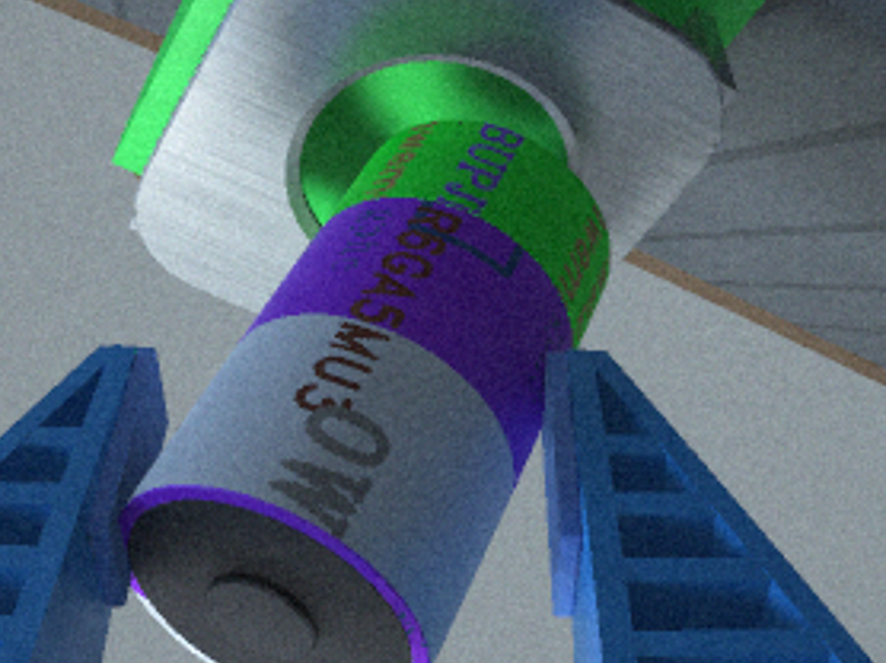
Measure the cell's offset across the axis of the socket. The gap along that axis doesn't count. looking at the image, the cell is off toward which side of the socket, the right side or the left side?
the right side
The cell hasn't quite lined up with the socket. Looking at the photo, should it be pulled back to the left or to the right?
It should be pulled back to the left.
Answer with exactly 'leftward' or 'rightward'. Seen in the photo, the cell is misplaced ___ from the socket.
rightward
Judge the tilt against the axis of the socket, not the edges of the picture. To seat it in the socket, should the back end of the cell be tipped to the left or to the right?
right
